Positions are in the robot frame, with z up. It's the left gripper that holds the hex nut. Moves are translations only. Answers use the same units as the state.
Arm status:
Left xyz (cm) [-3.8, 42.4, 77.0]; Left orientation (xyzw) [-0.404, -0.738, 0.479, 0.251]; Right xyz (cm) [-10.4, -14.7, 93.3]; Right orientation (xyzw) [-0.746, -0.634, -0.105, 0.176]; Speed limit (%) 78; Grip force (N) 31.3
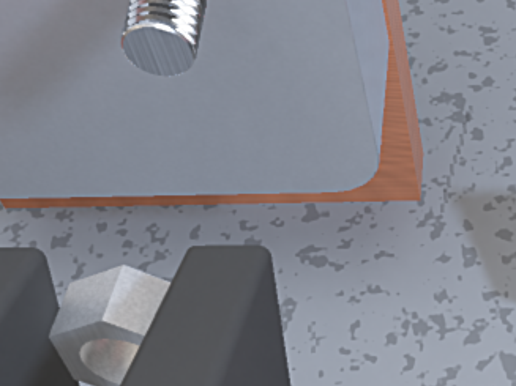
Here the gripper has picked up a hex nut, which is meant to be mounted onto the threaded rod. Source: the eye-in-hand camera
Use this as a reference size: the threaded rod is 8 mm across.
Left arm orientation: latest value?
[-0.404, -0.738, 0.479, 0.251]
